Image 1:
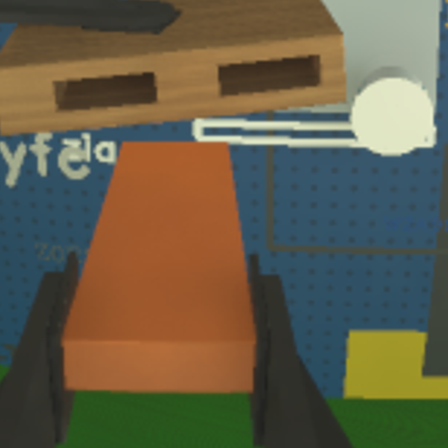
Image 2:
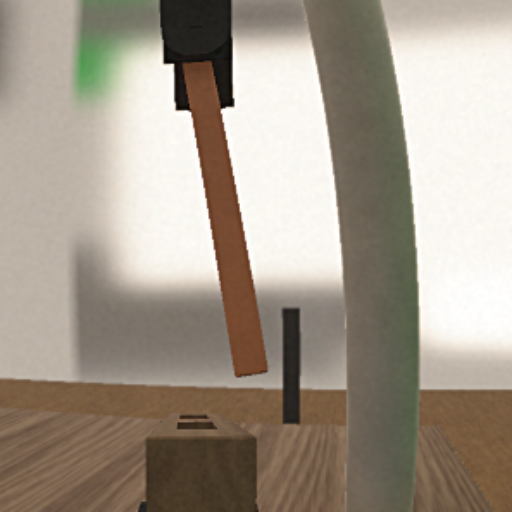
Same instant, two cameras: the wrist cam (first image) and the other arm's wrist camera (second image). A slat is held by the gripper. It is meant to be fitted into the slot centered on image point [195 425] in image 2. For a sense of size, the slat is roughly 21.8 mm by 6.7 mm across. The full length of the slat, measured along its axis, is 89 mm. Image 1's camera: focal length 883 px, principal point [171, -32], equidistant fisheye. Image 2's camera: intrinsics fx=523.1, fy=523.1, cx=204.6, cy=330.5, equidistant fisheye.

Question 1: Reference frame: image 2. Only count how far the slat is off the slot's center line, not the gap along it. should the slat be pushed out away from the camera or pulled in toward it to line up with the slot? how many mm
pulled in toward the camera, 14.8 mm

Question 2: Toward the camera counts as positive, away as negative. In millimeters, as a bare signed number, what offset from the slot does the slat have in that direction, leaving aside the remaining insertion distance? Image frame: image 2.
-14.8

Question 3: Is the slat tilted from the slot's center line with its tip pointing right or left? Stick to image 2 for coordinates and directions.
Right

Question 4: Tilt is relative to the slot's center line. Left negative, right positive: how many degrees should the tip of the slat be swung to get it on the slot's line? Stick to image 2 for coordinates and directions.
-9°

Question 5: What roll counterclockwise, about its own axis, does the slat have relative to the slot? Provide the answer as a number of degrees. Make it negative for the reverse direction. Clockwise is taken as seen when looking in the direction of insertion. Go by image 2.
-6

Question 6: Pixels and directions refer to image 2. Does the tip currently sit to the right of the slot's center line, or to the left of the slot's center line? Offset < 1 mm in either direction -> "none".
Right
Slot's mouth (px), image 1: [105, 92]
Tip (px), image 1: [175, 156]
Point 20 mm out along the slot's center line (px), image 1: [97, 127]
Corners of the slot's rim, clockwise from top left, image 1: [52, 81], [154, 71], [158, 102], [57, 112]
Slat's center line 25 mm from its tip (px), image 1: [172, 193]
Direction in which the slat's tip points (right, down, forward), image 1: [0.02, -0.06, 1.00]
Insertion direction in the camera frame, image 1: [0.01, -0.21, 0.98]
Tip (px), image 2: [250, 375]
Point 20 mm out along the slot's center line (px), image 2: [195, 320]
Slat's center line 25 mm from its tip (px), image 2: [232, 264]
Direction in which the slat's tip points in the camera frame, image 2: [0.15, 0.98, -0.11]
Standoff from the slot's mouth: 10.0 mm
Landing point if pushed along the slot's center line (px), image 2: [251, 420]
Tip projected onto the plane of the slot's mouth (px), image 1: [175, 138]

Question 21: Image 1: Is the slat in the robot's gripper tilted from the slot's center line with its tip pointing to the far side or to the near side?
Far side

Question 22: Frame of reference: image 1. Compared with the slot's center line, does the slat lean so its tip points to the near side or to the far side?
Far side
